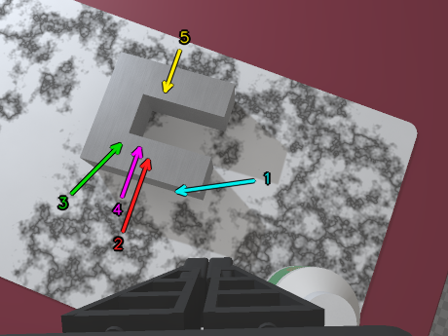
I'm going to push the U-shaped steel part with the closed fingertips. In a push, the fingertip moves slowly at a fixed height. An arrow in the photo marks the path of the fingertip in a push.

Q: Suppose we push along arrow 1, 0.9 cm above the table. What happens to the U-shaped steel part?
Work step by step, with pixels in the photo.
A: The push goes from (253, 180) to (177, 191).
In the photo, it goes mostly left.
The center of mass is at (157, 125). Projected to the push's height, it's at (159, 129).
The push's line passes below the center of mass.
Pushing left, below the center of mass, turns it clockwise.
Answer: It slides, and turns clockwise by about 25° (seen from above).
